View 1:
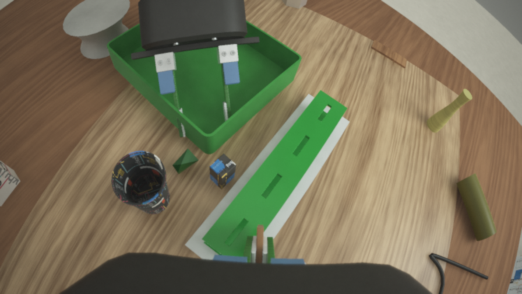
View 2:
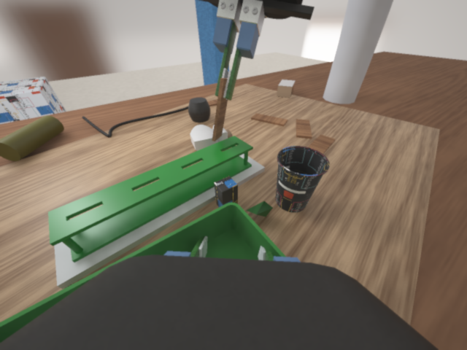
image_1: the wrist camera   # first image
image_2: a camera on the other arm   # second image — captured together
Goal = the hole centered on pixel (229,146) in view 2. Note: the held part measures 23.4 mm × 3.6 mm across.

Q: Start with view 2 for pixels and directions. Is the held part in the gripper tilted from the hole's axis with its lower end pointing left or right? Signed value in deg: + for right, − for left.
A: -12
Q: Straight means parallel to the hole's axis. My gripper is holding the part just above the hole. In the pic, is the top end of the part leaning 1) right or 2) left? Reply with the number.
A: 1
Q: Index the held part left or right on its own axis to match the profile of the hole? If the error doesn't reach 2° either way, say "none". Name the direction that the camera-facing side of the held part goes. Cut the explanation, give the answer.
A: Left
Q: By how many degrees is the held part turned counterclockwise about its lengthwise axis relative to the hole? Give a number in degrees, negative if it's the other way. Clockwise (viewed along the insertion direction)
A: 34
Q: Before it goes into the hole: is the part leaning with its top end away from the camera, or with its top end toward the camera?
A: away
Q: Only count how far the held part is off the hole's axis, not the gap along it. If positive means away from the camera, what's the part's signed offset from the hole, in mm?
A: +12.1 mm
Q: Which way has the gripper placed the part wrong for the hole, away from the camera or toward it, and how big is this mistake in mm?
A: Away from the camera, 12.1 mm.
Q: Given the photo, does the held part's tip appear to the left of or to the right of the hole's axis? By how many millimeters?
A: Left, 14.0 mm
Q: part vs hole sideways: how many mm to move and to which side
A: 14.0 mm, right
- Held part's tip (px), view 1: [259, 240]
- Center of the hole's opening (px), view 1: [236, 231]
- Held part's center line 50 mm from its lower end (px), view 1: [259, 247]
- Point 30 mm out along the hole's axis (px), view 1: [239, 225]
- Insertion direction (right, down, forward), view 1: [-0.15, 0.45, 0.88]
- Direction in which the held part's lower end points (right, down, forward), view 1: [0.00, 0.26, 0.97]
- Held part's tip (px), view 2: [217, 138]
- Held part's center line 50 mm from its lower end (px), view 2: [223, 93]
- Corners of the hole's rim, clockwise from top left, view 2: [219, 149], [236, 142], [238, 144], [222, 151]
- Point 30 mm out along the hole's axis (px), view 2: [228, 122]
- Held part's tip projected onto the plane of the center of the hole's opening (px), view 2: [217, 142]
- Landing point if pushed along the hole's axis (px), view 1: [258, 240]
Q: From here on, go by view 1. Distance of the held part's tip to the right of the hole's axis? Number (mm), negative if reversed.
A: 17.2
